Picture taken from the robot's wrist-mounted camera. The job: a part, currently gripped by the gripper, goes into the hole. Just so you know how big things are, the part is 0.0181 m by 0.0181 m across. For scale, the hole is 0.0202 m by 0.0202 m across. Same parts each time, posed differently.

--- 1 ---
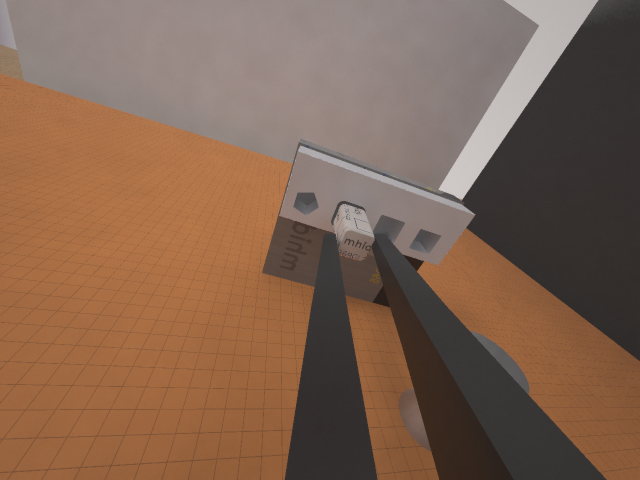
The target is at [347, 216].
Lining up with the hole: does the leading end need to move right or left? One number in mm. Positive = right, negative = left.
-0.4
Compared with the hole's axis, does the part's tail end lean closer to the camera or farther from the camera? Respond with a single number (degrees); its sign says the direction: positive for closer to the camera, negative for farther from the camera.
0
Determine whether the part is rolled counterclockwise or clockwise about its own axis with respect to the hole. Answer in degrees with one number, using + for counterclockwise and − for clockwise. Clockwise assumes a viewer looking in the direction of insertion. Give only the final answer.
0
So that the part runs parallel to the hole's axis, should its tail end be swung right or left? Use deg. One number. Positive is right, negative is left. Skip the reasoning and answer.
0
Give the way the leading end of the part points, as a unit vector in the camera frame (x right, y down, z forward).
[0.01, -0.50, 0.86]

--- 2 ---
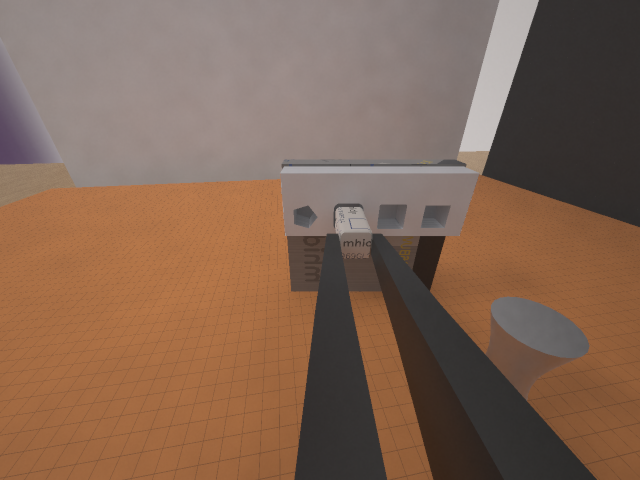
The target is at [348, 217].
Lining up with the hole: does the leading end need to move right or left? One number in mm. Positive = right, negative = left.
0.0
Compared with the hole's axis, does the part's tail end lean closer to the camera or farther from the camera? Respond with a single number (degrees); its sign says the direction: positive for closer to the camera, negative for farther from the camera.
0
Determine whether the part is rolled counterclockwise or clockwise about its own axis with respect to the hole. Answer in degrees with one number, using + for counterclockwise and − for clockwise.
0
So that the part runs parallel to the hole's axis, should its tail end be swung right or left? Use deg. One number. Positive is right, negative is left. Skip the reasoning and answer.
0
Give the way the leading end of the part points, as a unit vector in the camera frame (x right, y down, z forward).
[0.00, -0.49, 0.87]

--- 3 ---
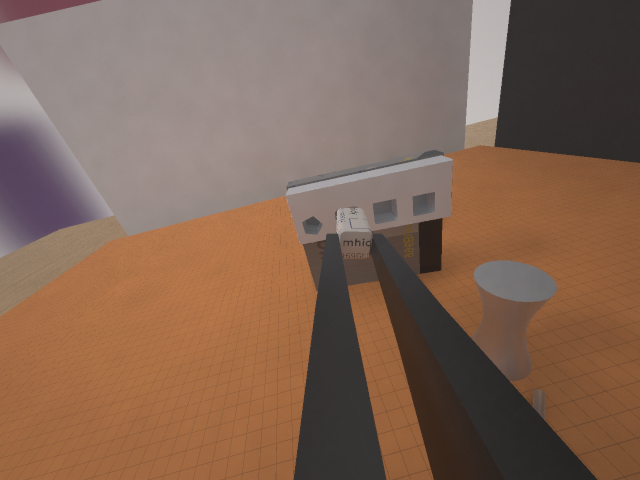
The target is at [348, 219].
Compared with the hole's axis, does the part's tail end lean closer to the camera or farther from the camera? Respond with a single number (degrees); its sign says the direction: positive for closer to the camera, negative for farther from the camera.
1
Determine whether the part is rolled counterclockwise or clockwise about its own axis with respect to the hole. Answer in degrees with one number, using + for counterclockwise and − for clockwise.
-12
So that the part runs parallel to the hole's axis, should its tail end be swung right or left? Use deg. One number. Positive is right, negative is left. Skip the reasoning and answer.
1
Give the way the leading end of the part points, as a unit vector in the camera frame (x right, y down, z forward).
[0.03, -0.46, 0.89]

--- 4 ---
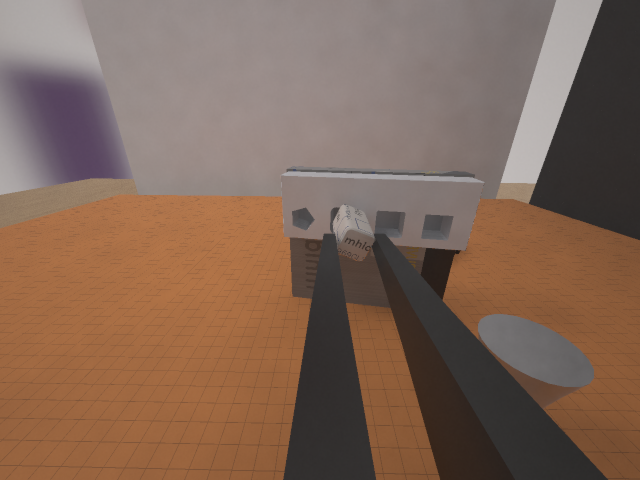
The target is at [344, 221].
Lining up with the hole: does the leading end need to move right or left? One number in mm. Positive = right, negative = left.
-2.2
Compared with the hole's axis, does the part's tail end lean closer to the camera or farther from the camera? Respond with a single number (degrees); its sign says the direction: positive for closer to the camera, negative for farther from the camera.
-4
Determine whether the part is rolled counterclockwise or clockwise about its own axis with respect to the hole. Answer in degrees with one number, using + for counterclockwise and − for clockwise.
-23
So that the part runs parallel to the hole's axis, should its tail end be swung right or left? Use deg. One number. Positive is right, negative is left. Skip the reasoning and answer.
-11
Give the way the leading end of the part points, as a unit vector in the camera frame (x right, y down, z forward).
[0.00, -0.49, 0.87]

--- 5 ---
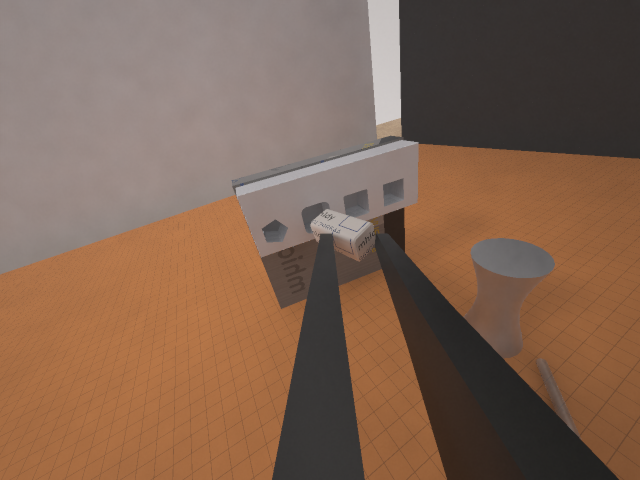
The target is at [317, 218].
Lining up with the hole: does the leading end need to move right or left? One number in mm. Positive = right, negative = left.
-0.4
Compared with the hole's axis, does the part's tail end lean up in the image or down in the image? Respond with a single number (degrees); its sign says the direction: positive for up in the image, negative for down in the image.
2
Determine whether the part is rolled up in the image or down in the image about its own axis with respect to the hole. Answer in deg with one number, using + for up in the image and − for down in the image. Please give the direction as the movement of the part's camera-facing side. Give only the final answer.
-10
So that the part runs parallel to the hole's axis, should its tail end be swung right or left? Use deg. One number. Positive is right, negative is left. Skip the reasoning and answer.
-24
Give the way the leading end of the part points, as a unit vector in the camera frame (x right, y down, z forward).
[-0.68, -0.30, 0.67]
